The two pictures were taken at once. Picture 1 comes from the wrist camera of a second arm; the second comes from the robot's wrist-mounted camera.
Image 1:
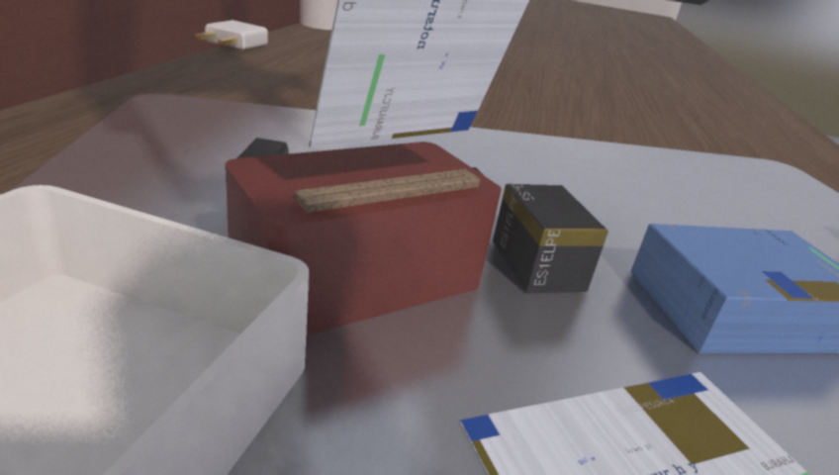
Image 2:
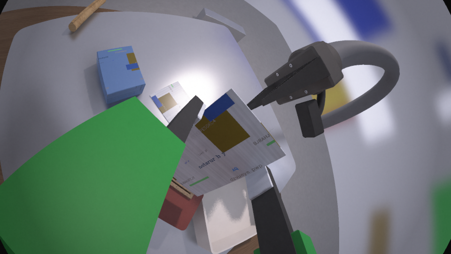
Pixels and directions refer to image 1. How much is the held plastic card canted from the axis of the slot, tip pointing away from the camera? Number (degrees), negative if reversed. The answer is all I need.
19
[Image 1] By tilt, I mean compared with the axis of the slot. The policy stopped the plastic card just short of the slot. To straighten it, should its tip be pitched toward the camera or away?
Its tip should be pitched toward the camera.
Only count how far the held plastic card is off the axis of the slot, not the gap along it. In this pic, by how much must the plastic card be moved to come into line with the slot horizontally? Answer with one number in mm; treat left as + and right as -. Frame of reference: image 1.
-1.7 mm
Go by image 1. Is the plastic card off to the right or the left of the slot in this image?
The left
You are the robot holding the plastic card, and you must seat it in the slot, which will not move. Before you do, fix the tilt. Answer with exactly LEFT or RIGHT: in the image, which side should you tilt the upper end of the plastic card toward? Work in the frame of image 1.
LEFT
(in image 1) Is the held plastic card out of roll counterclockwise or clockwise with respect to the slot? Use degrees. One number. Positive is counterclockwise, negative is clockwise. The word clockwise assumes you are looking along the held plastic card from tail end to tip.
0
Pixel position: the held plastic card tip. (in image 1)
[394, 137]
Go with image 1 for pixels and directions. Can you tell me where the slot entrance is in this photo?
[394, 184]
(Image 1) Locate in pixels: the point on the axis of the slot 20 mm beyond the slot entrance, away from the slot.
[402, 122]
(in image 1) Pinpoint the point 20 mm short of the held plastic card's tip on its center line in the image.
[413, 82]
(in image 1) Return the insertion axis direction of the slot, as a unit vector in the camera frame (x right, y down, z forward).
[-0.13, 0.86, 0.50]
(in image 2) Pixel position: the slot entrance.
[168, 177]
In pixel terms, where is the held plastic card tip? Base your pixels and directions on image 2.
[174, 179]
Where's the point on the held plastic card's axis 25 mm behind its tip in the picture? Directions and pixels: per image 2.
[192, 168]
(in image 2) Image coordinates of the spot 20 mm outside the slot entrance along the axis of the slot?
[175, 176]
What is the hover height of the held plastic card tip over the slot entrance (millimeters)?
14.9
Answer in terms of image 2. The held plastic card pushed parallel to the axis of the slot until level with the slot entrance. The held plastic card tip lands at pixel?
[168, 179]
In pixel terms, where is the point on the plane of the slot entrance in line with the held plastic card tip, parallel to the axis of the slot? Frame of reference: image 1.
[389, 183]
